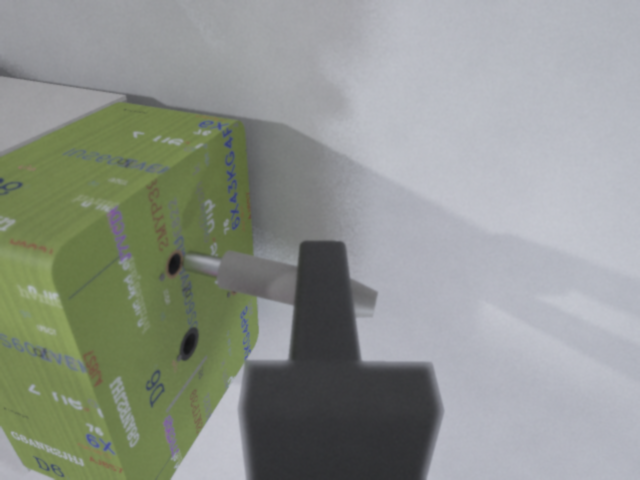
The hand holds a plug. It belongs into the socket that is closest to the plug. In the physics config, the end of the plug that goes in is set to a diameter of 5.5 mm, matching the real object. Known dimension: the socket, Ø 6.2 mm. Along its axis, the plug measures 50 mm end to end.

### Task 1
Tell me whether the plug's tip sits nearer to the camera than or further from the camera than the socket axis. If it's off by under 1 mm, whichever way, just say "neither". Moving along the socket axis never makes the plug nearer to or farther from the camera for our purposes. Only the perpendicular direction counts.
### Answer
nearer
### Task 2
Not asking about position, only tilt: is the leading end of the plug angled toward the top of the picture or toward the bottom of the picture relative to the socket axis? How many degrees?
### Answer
1° down
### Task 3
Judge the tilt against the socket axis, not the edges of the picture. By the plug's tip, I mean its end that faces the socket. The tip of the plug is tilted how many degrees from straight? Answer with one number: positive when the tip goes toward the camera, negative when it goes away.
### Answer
+6°
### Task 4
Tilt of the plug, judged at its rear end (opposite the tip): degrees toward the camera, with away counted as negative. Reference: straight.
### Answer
-6°
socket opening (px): (174, 264)
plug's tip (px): (185, 260)
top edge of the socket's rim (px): (177, 253)
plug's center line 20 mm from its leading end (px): (258, 277)
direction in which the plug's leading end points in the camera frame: [-0.96, -0.21, 0.16]
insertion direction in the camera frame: [-0.94, -0.21, 0.27]
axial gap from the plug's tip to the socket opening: 5 mm
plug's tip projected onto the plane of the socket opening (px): (169, 256)
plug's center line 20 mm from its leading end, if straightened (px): (255, 277)
